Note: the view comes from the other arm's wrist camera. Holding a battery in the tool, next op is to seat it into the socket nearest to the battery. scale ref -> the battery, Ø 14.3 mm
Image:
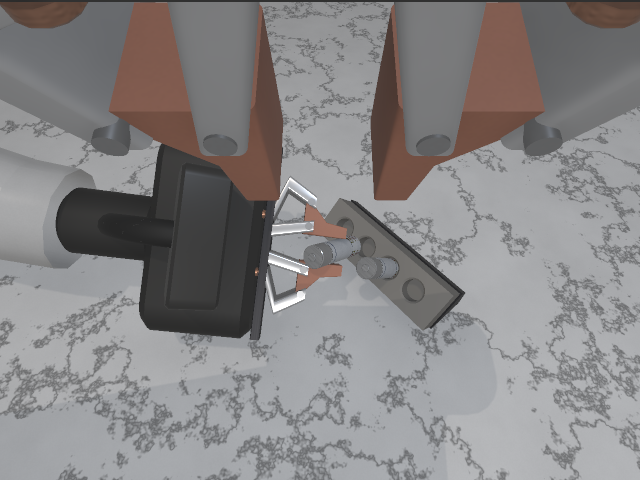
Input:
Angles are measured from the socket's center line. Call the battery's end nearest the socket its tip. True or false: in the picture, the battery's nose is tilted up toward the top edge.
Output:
True
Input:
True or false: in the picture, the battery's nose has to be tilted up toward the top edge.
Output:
False
